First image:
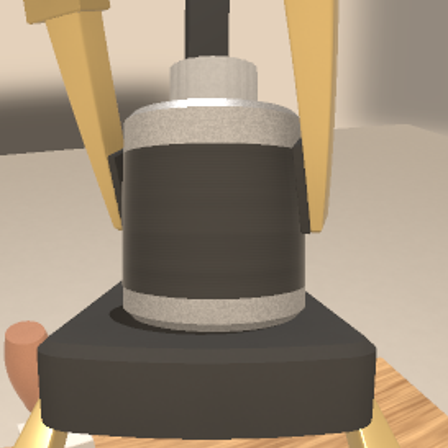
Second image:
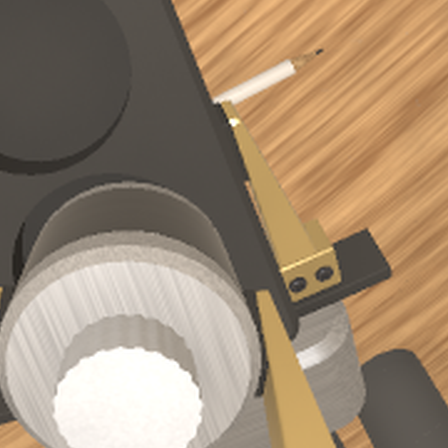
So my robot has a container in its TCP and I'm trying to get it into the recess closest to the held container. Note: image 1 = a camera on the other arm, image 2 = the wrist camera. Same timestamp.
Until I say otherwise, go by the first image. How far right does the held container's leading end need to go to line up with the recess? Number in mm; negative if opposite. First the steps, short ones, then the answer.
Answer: Leading end at (213, 312), recess at (200, 312)
Gap along the axis ≈ 0.5 mm
Pushed straight in, it lands at (213, 314)
Its miss has a component of 12.9 px right
Scale that way ≈ 4.18 px/mm
Offset = 12.9 / 4.18 = 3.1 mm
Answer: -3.1
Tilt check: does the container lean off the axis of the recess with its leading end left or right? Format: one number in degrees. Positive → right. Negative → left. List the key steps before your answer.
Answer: Leading end at (213, 312)
50 mm back along its center line: (213, 105)
If it were straight, that would be at (213, 105)
The difference has a component of 0.1 px left
At about 4.13 px/mm, that's 0.1 / 4.13 = 0.0 mm
Its tail end leans asin(0.0 / 50) = 0° that way
Answer: 0
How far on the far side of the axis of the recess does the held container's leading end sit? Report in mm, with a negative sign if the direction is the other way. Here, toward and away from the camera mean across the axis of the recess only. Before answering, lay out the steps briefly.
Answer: The first image: leading end at (213, 312), recess at (200, 312)
The second image: leading end at (129, 274), recess at (112, 270)
Let g be the gap along the axis, d the offset away from the first image's camera, and s the offset to the right in the first image
s ≈ 3.1 mm
In the first image it looks 0.0 mm out along the axis: 0.98 g + 0.2 d = 0.0
In the second image it looks 0.6 mm out along the axis: 0.34 g - 0.84 d - 0.43 s = 0.6
Solving: g = 0.4 mm, d = -2.1 mm
Answer: -2.1
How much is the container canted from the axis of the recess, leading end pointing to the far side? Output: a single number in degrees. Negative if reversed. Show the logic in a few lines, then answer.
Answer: If it were straight, the container would be seen about 78° from end-on
It's seen about 78° from end-on
Its tail end leans 78 - 78 = 0°
Answer: 0
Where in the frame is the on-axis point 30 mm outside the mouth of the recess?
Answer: (200, 190)
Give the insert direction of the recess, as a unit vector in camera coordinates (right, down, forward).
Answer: [0.00, 0.99, -0.12]
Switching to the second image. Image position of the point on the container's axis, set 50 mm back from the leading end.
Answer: (128, 382)
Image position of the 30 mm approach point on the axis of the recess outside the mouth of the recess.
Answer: (108, 325)
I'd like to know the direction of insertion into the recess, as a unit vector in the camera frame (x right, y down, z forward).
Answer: [-0.04, -0.04, 1.00]
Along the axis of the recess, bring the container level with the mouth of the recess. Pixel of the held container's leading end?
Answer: (129, 273)
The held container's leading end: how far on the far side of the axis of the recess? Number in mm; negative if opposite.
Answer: +0.6
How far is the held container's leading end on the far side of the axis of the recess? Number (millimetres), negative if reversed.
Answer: +0.6
